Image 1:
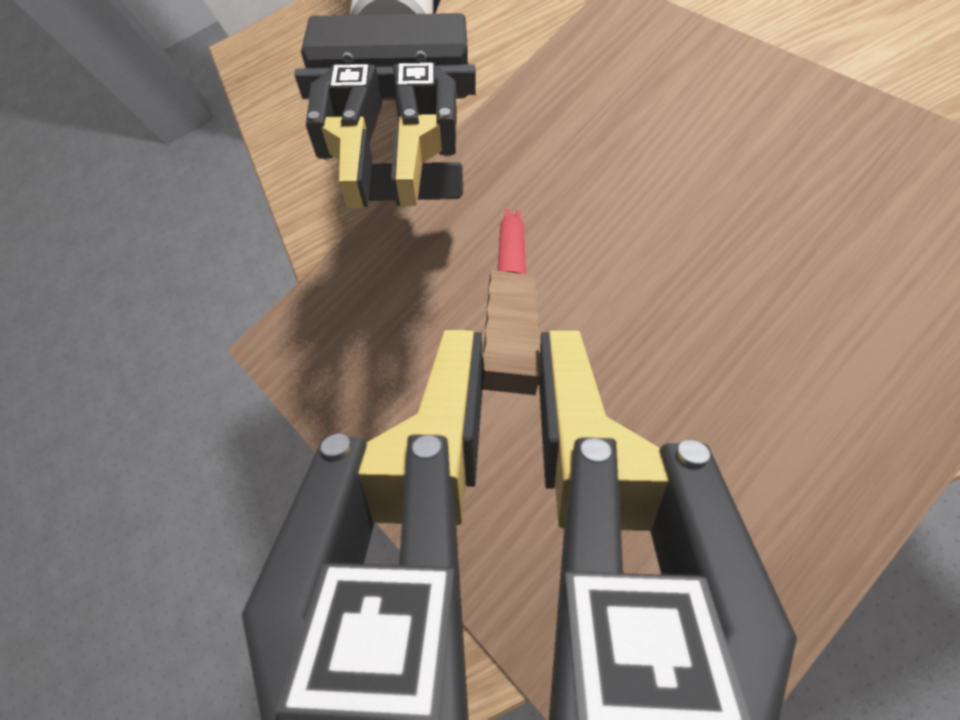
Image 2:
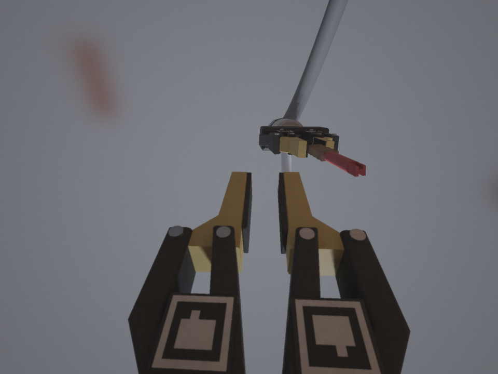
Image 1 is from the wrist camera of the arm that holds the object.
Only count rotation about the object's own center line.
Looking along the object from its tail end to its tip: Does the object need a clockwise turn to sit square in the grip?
no
